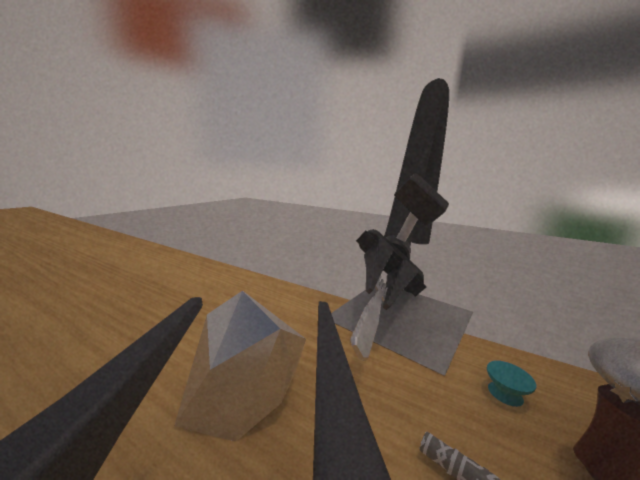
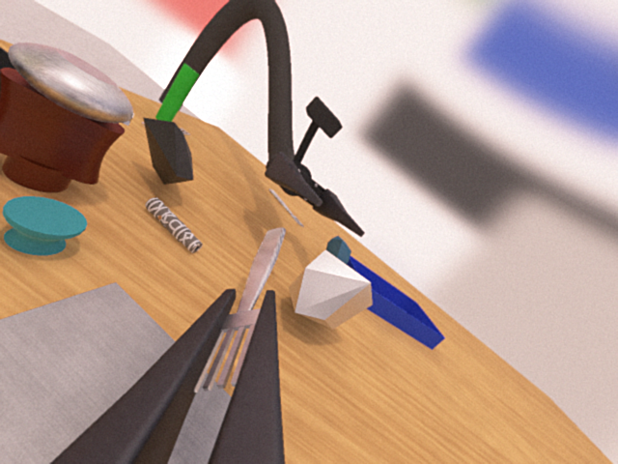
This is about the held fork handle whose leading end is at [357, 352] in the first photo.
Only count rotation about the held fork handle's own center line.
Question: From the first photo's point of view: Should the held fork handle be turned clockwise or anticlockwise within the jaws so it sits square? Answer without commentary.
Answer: Anticlockwise
